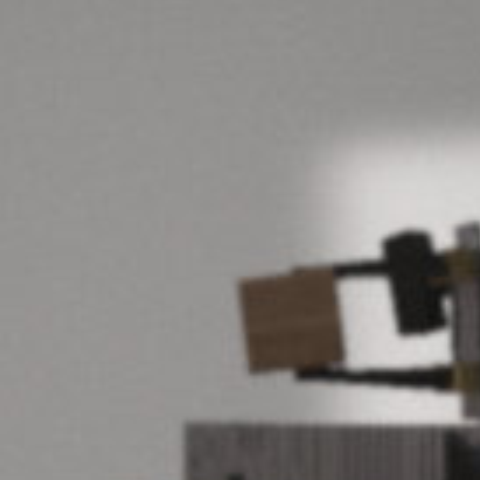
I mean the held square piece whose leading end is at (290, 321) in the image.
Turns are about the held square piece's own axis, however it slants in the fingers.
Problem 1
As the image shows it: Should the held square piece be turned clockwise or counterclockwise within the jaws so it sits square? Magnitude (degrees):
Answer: Clockwise, 6 degrees
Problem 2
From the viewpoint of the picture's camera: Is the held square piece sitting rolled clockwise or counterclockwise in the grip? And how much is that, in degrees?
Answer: Counterclockwise, 6 degrees
